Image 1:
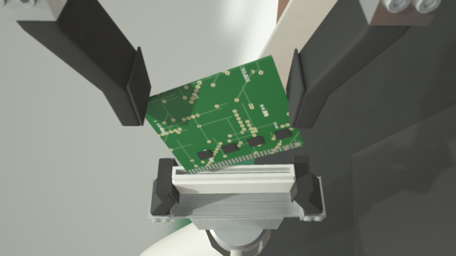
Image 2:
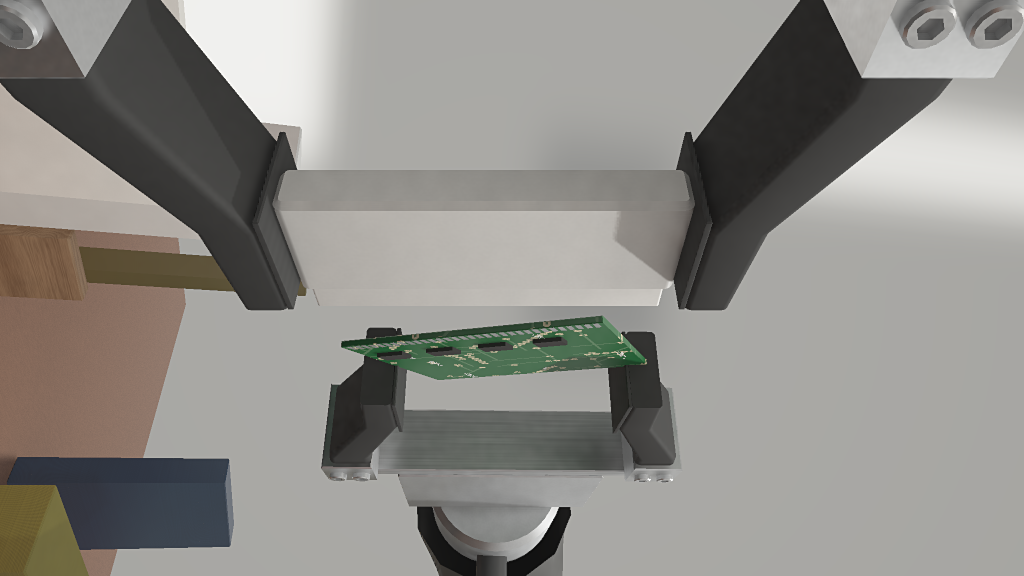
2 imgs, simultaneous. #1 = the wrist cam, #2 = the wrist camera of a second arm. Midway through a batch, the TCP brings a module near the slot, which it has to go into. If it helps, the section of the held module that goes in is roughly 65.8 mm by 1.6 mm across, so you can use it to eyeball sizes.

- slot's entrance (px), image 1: (233, 170)
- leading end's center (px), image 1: (243, 160)
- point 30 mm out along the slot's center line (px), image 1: (231, 151)
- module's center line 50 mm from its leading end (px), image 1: (203, 89)
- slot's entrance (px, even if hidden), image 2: (488, 293)
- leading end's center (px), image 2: (463, 332)
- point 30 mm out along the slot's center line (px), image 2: (491, 367)
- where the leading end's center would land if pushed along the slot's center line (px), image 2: (459, 290)
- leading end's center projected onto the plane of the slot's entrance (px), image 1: (243, 169)
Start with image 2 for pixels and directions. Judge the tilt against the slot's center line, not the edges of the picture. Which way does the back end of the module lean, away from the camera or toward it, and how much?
Away from the camera, 20 degrees.
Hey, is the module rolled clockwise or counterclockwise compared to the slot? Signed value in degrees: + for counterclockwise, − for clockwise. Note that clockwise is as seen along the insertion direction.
3
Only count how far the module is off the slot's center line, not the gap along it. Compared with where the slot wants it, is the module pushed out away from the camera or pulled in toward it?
Pushed out
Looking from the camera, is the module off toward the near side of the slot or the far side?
Far side
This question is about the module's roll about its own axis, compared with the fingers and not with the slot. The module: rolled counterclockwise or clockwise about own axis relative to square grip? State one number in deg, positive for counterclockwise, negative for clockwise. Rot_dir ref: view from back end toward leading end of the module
-1
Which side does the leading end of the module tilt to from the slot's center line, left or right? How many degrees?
left, 22 degrees
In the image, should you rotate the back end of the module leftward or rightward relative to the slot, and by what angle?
Leftward, 22°
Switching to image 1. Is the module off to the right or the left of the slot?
It's off to the right.
